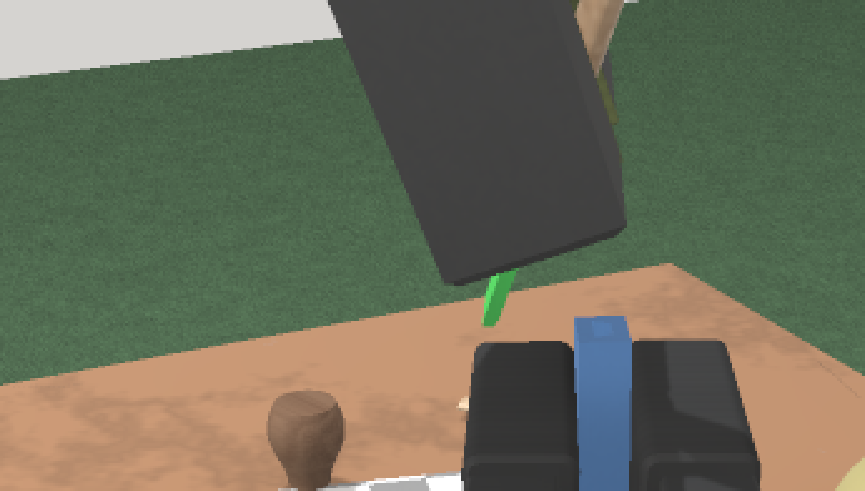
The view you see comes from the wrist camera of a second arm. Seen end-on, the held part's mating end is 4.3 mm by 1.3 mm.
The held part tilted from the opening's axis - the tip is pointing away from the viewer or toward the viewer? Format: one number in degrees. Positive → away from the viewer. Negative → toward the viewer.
+11

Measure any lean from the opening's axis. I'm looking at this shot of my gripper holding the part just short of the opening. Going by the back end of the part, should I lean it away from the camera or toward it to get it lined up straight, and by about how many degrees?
Away from the camera, 11°

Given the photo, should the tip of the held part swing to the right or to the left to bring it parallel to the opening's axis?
right

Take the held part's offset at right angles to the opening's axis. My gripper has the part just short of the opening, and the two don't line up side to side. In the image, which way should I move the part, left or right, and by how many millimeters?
Right, 9 mm
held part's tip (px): [488, 319]
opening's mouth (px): [602, 328]
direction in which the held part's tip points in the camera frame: [-0.27, 0.78, 0.56]
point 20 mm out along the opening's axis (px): [604, 78]

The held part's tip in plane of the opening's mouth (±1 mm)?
yes
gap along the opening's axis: 1 mm
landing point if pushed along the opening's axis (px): [488, 331]
